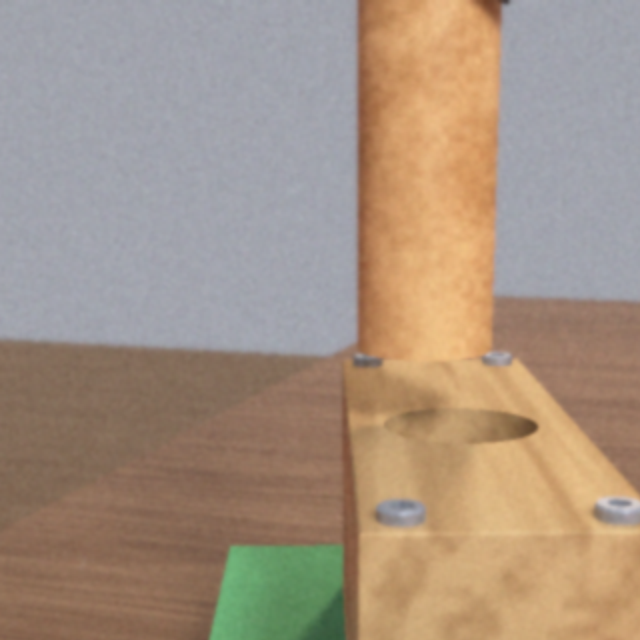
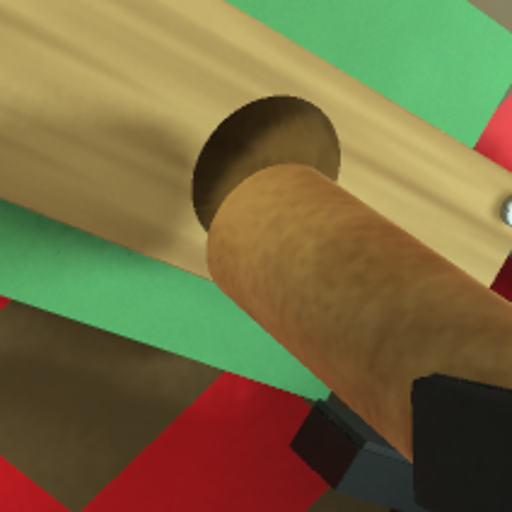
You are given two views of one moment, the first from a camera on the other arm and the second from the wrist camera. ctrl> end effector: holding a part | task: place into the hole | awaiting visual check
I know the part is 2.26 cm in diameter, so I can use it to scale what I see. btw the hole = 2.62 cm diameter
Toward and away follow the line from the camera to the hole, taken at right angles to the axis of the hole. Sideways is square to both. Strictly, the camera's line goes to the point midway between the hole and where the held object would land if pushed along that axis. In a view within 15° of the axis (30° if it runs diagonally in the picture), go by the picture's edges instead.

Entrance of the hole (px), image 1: (460, 424)
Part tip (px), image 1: (424, 348)
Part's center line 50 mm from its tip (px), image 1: (428, 33)
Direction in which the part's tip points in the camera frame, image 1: [0.01, 0.96, 0.28]
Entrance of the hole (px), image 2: (268, 174)
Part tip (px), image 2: (275, 234)
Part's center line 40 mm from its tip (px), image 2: (433, 358)
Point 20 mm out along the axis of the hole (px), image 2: (335, 223)
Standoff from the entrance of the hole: 12.7 mm
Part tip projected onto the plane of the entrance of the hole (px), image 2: (235, 203)
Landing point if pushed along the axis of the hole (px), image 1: (422, 421)
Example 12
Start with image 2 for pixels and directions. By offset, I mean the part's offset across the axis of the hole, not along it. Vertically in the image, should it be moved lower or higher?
Higher
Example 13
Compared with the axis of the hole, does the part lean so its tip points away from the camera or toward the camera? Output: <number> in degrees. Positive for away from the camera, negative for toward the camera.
-0.5
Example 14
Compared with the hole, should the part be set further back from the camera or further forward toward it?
Further back
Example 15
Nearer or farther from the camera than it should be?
nearer
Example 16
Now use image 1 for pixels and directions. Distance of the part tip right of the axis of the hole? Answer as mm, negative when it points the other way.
-6.5
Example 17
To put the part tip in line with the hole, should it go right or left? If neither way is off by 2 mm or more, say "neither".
Right
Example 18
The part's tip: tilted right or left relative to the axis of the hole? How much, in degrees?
0.0°
